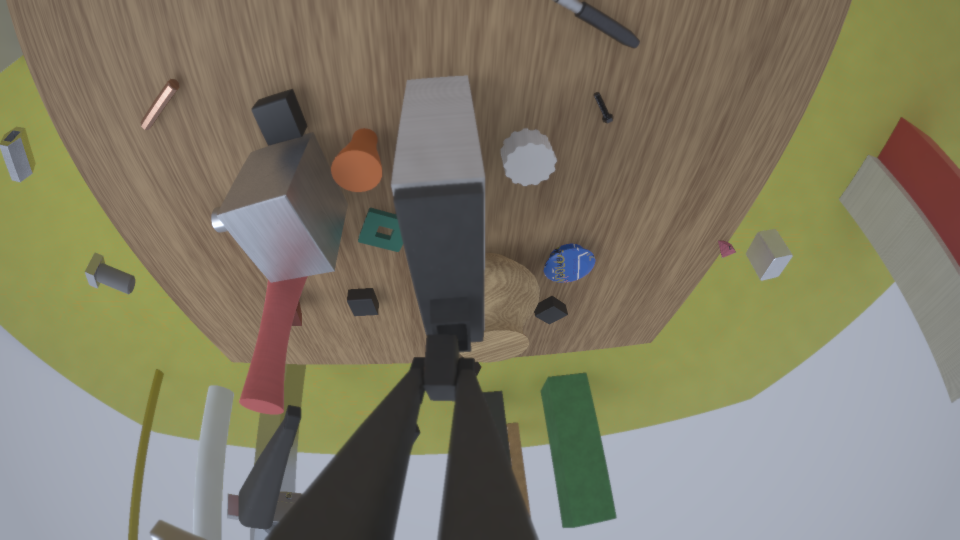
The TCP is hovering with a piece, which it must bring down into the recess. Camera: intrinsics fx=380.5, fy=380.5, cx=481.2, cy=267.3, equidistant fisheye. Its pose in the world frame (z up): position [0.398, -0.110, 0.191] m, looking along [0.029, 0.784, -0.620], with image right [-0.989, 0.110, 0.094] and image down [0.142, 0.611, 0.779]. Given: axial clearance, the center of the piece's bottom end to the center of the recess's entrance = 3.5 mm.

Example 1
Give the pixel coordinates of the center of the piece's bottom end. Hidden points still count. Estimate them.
[443, 346]
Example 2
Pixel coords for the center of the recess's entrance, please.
[452, 338]
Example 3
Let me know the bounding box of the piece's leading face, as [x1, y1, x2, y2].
[425, 334, 459, 356]
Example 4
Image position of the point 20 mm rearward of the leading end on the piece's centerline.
[442, 389]
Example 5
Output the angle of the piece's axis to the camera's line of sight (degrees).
68 degrees
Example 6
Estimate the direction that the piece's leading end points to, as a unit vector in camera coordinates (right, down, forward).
[0.00, -0.83, 0.56]
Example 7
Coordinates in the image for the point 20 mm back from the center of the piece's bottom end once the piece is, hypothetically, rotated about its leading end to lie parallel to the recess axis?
[446, 387]
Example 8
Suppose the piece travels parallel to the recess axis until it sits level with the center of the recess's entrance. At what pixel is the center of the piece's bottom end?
[443, 339]
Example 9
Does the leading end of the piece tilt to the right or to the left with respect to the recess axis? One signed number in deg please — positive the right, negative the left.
5
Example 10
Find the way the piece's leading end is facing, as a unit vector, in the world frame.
[-0.10, -0.07, -0.99]
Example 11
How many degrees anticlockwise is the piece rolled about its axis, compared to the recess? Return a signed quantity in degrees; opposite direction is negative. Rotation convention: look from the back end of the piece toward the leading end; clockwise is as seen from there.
0
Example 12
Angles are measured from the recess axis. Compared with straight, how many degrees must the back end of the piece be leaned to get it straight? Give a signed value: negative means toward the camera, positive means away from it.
-5°
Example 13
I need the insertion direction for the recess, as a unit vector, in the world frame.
[0.00, 0.00, -1.00]
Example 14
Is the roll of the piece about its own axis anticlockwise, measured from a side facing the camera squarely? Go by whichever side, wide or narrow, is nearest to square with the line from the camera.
Yes
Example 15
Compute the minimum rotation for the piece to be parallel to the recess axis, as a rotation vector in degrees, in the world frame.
[4, -6, 0]
